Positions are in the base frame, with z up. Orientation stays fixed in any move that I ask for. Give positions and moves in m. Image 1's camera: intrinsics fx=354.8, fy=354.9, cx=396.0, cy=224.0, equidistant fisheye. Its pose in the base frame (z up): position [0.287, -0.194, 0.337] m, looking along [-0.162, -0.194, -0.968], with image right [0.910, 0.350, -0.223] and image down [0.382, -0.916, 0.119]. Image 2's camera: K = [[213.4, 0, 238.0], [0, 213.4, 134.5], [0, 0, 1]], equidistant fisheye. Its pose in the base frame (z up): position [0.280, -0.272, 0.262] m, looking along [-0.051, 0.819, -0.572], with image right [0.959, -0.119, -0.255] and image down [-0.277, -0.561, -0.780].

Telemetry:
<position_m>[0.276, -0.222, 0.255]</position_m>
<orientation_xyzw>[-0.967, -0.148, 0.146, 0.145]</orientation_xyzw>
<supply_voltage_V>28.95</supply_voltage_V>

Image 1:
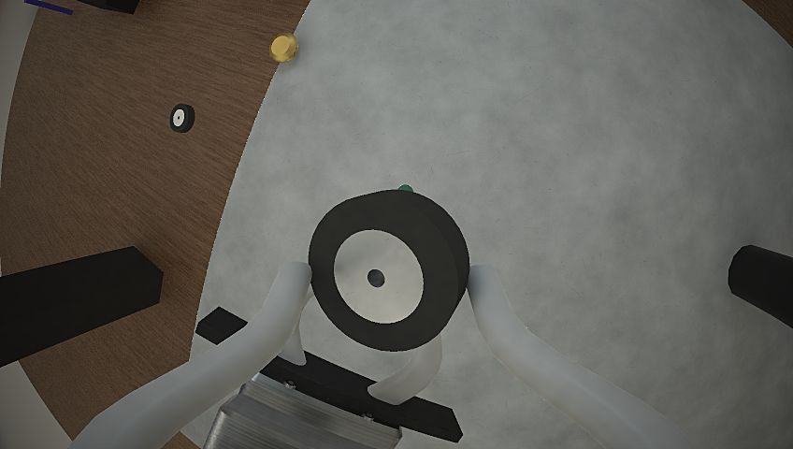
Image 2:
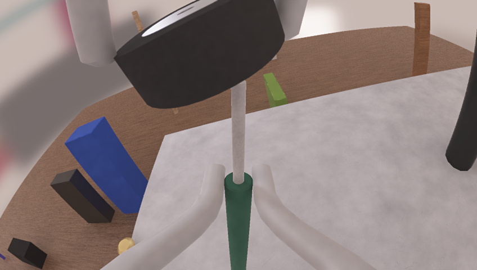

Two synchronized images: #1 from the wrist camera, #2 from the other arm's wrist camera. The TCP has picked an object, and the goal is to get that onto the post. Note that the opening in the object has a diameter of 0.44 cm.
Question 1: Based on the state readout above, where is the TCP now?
[0.276, -0.222, 0.255]
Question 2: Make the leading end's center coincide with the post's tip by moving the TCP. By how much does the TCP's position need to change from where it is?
[0.005, 0.003, -0.009]
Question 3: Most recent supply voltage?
28.95 V
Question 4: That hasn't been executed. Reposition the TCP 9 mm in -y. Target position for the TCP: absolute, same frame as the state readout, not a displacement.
[0.276, -0.231, 0.255]
